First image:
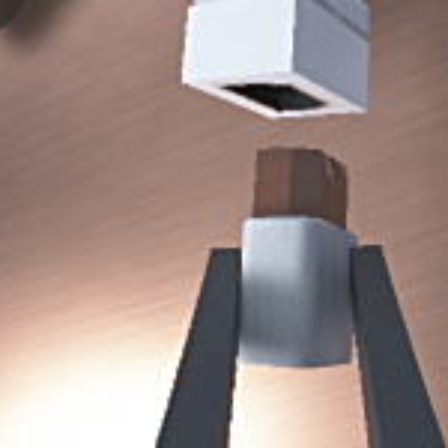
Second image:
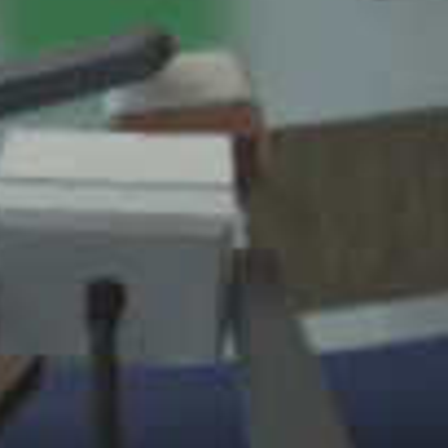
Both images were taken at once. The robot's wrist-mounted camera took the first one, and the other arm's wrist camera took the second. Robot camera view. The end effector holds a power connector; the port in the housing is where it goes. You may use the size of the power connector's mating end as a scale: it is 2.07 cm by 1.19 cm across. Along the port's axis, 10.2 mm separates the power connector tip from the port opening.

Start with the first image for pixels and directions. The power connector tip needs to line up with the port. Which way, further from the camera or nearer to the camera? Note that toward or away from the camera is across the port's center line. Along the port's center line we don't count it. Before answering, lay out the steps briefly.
The first image: leading end at [307, 160], port at [279, 97]
The second image: leading end at [193, 177], port at [119, 202]
Let g be the gap along the axis, d the offset away from the first image's camera, and s the offset to the right in the first image
s ≈ 6.0 mm
In the first image it looks 12.0 mm out along the axis: 0.97 g + 0.23 d - 0.01 s = 12.0
In the second image it looks 10.8 mm across the axis (right is positive): 0.81 d + 0.59 s = 10.8
Solving: g = 10.3 mm, d = 9.0 mm
Final answer: nearer

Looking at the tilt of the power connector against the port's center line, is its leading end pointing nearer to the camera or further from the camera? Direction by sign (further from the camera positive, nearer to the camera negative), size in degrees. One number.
5

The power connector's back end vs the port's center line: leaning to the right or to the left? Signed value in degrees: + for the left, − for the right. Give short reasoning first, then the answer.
Leading end at [307, 160]
30 mm back along its center line: [300, 314]
If it were straight, that would be at [300, 313]
The difference has a component of 0.2 px to the left
At about 5.28 px/mm, that's 0.2 / 5.28 = 0.0 mm
Its back end leans asin(0.0 / 30) = 0° that way
Final answer: 0
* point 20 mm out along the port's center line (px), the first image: [273, 205]
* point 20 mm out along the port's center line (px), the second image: [127, 143]
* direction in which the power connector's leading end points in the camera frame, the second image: [0.01, 0.25, -0.97]
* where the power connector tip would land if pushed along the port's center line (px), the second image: [193, 209]
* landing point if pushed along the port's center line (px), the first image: [310, 109]

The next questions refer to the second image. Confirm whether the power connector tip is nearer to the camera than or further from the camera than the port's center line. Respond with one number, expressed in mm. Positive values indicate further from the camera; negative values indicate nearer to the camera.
0.4

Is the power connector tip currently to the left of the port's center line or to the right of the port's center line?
right

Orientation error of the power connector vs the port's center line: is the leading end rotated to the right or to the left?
right
